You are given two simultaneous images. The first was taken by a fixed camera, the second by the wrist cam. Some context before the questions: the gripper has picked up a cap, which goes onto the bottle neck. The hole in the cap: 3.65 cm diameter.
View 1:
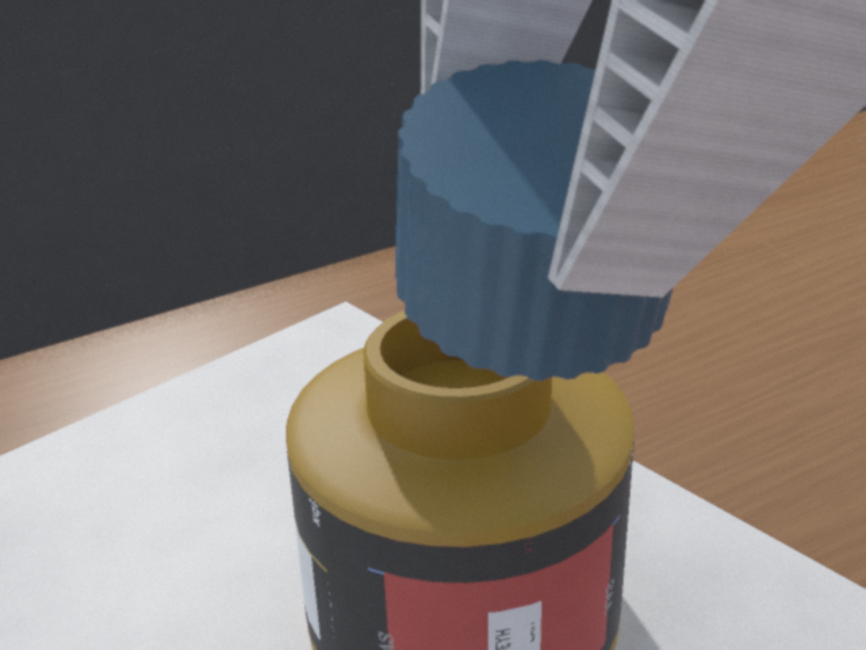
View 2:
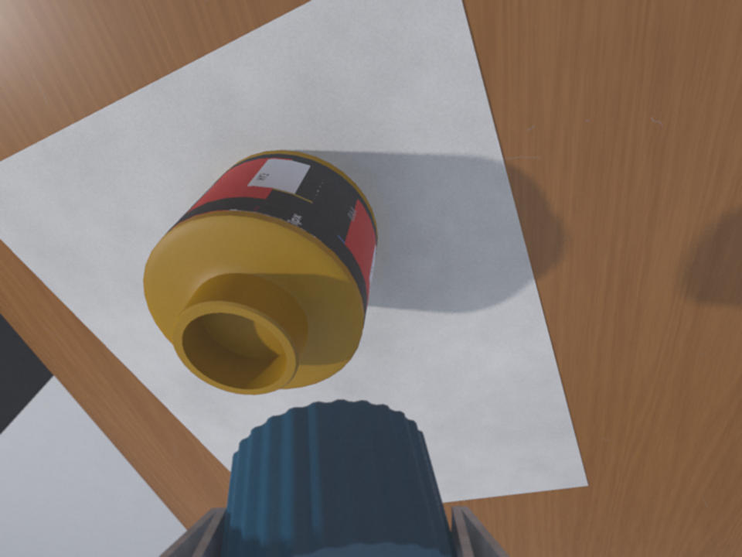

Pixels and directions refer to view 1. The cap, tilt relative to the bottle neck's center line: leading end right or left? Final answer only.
left
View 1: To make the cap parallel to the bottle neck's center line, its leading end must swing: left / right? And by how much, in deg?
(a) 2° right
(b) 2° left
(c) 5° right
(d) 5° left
c
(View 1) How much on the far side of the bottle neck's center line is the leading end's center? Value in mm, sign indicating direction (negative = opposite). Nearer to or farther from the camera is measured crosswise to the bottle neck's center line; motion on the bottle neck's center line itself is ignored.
-29.8
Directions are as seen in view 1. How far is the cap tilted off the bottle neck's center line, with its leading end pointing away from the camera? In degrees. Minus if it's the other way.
13
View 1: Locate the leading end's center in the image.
(531, 280)
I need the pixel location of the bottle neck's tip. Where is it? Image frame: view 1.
(457, 345)
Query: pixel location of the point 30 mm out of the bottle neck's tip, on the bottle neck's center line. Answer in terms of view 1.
(454, 198)
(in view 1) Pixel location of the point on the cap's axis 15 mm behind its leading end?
(542, 201)
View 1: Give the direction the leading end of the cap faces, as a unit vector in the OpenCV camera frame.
[-0.04, 0.72, 0.69]
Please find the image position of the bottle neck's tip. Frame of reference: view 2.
(234, 353)
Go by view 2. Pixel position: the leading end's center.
(331, 462)
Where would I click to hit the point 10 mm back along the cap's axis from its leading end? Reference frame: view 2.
(335, 509)
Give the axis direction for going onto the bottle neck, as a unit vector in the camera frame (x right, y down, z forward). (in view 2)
[0.10, -0.58, 0.81]
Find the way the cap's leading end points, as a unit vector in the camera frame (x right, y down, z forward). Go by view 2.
[-0.15, -0.58, 0.80]
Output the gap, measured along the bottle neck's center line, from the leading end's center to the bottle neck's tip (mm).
29.7
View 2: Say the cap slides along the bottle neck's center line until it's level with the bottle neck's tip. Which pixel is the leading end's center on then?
(350, 361)
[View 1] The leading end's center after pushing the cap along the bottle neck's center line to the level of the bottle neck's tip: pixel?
(528, 440)
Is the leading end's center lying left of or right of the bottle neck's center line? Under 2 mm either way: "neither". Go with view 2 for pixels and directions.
right
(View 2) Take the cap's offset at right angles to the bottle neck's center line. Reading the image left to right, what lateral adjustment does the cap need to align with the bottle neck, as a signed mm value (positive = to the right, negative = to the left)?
-30.4 mm
